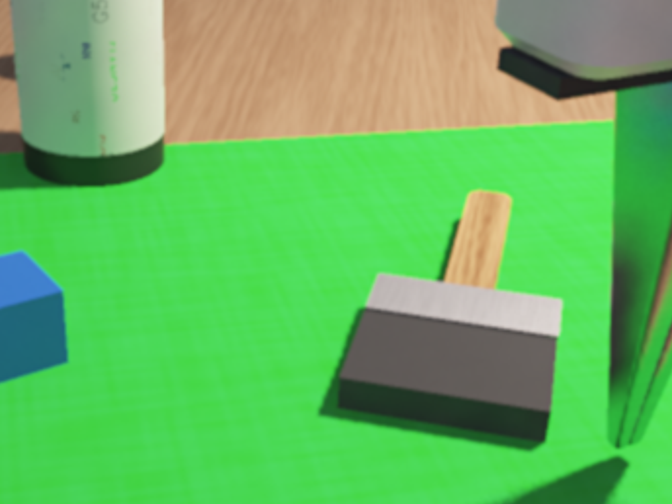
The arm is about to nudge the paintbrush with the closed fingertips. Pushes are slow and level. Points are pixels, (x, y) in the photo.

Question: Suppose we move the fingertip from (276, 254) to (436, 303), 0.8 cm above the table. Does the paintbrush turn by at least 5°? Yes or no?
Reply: No
